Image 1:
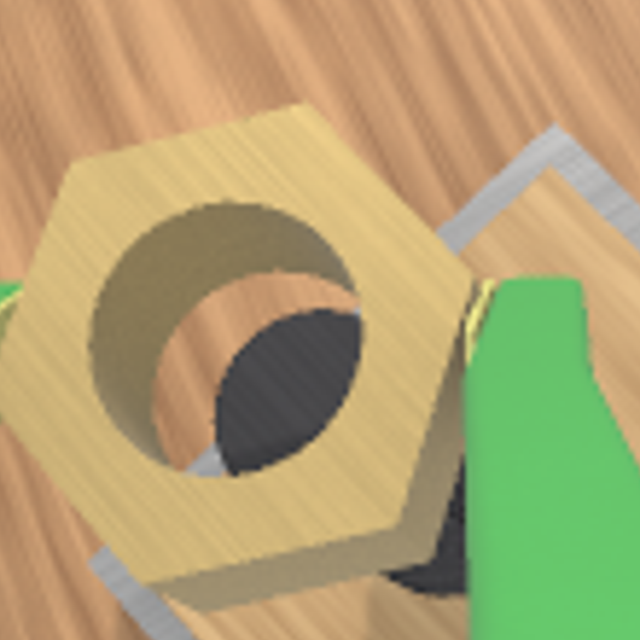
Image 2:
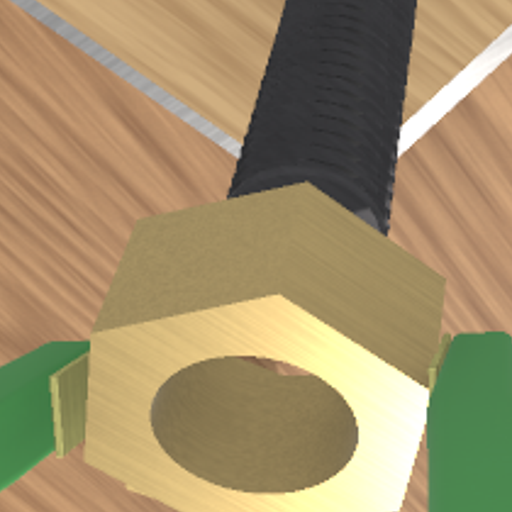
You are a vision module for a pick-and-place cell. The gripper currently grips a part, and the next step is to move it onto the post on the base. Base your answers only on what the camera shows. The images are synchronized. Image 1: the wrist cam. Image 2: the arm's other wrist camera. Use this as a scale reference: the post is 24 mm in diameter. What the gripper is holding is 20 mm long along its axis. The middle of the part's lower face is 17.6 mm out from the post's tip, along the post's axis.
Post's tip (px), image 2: (303,236)
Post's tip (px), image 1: (317,414)

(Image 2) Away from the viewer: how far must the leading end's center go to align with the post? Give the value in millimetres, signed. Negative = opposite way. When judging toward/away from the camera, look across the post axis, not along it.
+1
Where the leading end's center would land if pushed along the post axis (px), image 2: (302,229)
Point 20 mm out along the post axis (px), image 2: (283,330)
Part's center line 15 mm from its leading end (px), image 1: (238,353)

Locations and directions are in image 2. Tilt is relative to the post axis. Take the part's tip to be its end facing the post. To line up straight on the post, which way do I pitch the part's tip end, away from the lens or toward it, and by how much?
Away from the lens, 2.5°

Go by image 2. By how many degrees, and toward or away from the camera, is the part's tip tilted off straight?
2.5 degrees, toward the camera.
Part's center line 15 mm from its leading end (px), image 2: (263,394)
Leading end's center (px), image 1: (275,393)
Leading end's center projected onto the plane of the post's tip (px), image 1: (317,426)

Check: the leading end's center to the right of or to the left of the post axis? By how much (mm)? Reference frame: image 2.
0 mm
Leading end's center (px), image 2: (284,310)
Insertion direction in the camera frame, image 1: [0.02, 0.34, 0.94]
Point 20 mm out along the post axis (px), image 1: (269,374)
